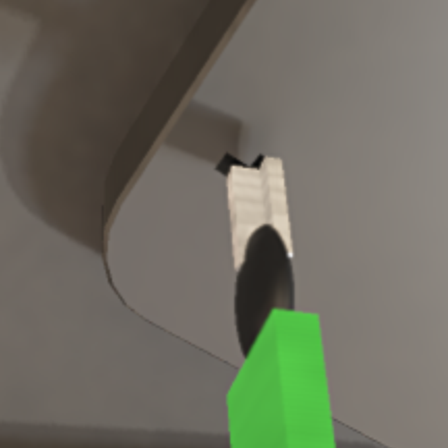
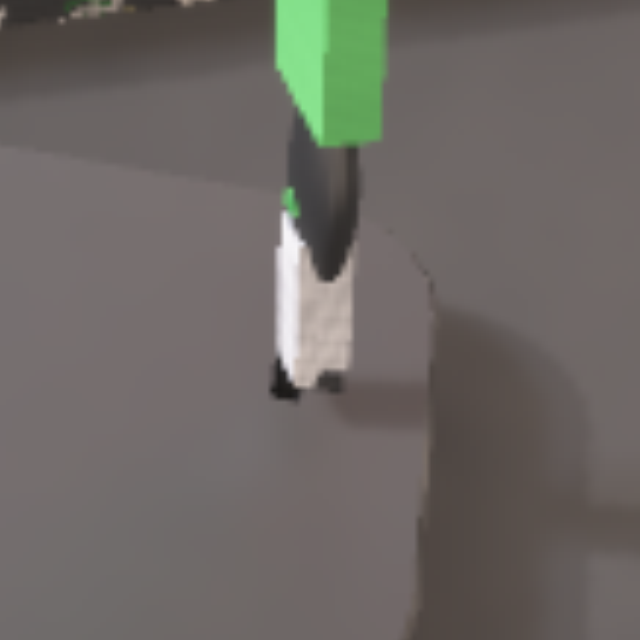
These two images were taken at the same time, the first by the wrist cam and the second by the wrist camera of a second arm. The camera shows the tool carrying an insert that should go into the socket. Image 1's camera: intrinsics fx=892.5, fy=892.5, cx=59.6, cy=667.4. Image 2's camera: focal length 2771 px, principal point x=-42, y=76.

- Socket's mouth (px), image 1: x=240, y=173
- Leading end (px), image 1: x=250, y=174
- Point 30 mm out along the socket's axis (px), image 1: x=261, y=362
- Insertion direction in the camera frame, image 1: [0.04, -0.86, 0.51]
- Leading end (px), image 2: x=316, y=366
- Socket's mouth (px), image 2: x=308, y=378
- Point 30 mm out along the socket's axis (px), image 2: x=371, y=76
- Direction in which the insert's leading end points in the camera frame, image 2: [0.03, 0.86, 0.50]
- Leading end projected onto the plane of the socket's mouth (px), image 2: x=310, y=394
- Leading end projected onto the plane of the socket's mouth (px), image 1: x=248, y=158
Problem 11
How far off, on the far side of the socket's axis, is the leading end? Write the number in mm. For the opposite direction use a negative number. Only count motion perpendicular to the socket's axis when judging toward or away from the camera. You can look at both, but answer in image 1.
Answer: -1.4
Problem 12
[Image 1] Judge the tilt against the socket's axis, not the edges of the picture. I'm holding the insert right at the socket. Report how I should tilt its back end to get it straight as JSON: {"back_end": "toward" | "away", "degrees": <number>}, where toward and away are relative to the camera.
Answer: {"back_end": "toward", "degrees": 11}
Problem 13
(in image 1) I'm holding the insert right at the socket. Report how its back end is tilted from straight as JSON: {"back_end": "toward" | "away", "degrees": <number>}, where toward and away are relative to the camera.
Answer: {"back_end": "away", "degrees": 11}
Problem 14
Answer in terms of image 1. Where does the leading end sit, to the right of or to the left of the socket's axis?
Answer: Right
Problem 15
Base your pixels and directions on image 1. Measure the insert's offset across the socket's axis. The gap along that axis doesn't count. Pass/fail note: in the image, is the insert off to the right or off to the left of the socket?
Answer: Off to the right
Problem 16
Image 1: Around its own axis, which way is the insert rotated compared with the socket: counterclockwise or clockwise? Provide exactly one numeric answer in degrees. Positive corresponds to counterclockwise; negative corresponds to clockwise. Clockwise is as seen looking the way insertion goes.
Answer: 20
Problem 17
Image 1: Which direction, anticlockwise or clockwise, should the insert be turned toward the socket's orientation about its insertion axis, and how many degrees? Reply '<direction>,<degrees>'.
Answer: clockwise,20
